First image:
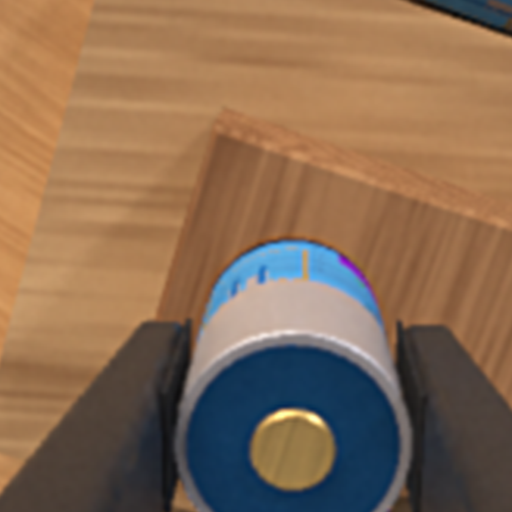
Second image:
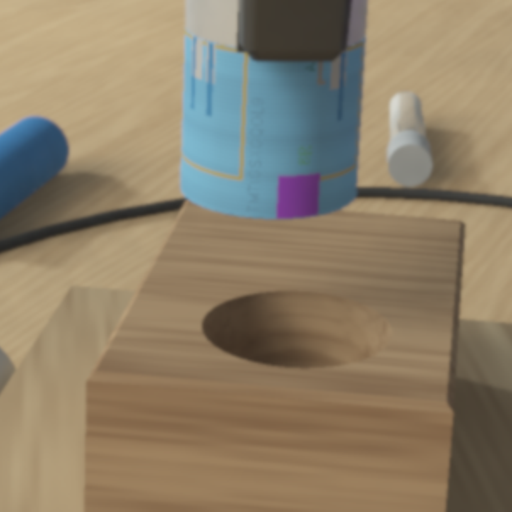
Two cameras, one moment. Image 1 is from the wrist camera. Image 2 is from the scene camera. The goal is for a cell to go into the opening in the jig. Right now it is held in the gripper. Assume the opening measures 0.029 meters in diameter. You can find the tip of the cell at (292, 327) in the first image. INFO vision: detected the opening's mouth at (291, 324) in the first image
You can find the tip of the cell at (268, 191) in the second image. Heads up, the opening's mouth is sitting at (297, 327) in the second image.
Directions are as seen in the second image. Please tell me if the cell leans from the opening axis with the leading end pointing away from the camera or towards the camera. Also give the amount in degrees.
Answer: 0 degrees
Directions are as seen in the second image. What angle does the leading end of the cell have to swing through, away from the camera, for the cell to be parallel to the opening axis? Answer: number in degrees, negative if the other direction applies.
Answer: 0
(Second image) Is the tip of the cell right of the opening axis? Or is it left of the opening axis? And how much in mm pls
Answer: Left, 5.3 mm
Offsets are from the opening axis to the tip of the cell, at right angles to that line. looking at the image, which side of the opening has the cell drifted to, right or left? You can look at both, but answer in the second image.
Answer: left
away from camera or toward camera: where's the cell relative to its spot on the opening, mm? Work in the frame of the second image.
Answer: toward camera, 0.9 mm
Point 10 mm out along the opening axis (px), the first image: (291, 340)
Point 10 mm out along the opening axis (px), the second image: (300, 266)
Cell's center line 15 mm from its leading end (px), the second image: (273, 93)
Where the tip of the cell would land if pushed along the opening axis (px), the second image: (262, 328)
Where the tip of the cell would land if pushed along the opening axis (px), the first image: (293, 292)
